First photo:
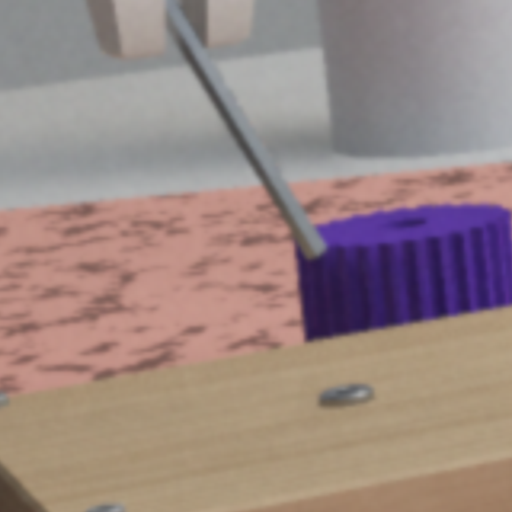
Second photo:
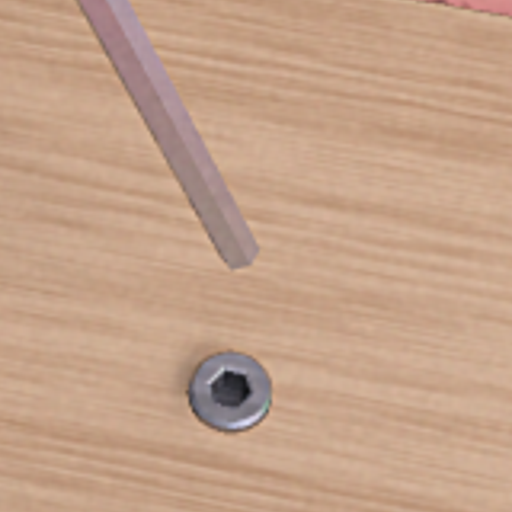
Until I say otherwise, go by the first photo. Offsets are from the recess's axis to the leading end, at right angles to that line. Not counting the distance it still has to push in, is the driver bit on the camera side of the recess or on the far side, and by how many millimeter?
On the far side, 3 mm.

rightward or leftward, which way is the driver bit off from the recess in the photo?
leftward

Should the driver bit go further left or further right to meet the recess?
right

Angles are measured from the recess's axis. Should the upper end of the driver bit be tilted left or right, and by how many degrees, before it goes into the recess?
Right, 24 degrees
